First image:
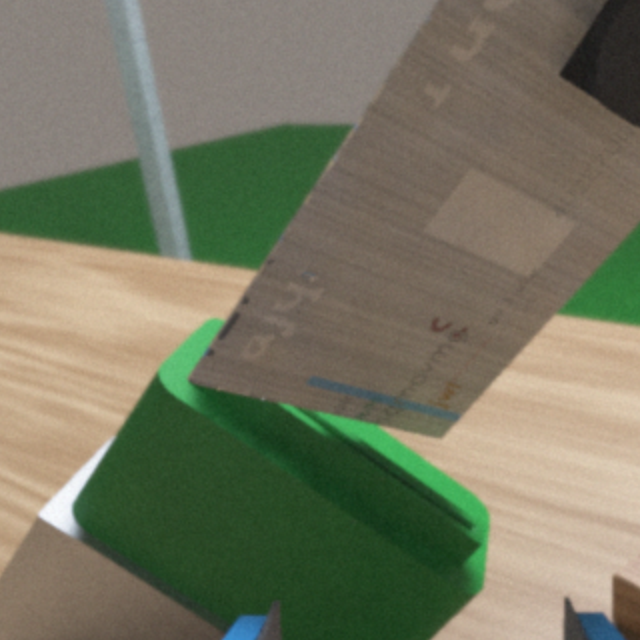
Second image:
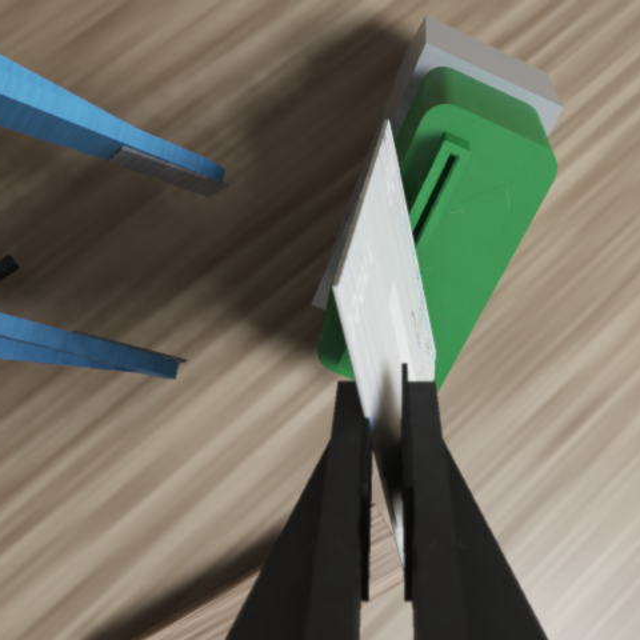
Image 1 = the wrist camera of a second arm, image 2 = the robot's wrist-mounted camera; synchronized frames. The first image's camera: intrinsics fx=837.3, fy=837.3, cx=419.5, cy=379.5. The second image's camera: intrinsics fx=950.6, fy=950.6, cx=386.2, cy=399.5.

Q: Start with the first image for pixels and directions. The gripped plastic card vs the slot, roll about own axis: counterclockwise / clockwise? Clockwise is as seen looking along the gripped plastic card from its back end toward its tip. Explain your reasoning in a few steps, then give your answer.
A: Across its tip, its midline runs from (195, 382) to (434, 437)
Matched to the slot, that would run from (206, 327) to (443, 494)
So it's rolled about 35° counterclockwise
Final answer: counterclockwise
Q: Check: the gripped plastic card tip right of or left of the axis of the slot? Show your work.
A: Tip at (327, 413), slot at (353, 444)
Gap along the axis ≈ 2.4 mm
Pushed straight in, it lands at (320, 422)
Its miss has a component of 39.4 px left
Scale that way ≈ 5.6 px/mm
Offset = 39.4 / 5.6 = 7.0 mm
Final answer: left
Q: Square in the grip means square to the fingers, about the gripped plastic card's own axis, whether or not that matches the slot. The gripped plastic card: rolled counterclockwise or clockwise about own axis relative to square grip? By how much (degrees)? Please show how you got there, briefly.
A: Across its tip, its midline runs from (195, 382) to (434, 437)
Square in the fingers, that would run from (192, 361) to (441, 457)
So it's rolled about 12° counterclockwise
Final answer: counterclockwise, 12°
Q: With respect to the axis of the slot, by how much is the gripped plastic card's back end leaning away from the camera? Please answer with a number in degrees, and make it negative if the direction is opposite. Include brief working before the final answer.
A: Tip at (327, 413)
50 mm back along its center line: (504, 192)
If it were straight, that would be at (505, 188)
The difference has a component of 3.1 px towards the camera
At about 1.31 px/mm, that's 3.1 / 1.31 = 2.4 mm
Its back end leans asin(2.4 / 50) = 3° that way, so its tip points away from the camera
Final answer: -3
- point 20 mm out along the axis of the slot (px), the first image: (418, 365)
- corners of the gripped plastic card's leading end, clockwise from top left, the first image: (194, 380), (433, 435), (435, 439), (195, 384)
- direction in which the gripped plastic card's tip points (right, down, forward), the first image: [-0.58, 0.68, 0.46]
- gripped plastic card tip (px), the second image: (411, 242)
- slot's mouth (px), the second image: (400, 266)
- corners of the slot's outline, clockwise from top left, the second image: (448, 158), (455, 161), (357, 362), (351, 359)
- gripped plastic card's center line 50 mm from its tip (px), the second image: (396, 346)
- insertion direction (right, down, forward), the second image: [0.03, -0.52, 0.85]
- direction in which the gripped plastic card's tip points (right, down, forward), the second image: [0.08, -0.50, 0.86]
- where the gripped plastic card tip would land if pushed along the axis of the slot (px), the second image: (411, 238)
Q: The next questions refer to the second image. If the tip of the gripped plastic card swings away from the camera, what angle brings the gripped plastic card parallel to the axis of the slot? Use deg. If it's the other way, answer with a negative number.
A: -1
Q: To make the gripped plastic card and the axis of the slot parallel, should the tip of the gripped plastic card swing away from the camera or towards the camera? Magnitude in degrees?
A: towards, 1°
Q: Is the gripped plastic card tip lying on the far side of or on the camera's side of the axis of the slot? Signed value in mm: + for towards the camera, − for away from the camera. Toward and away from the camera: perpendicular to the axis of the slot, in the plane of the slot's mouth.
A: 6.8
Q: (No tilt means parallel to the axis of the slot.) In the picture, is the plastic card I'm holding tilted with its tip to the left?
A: No
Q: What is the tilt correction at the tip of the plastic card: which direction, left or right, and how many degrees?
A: Left, 3°
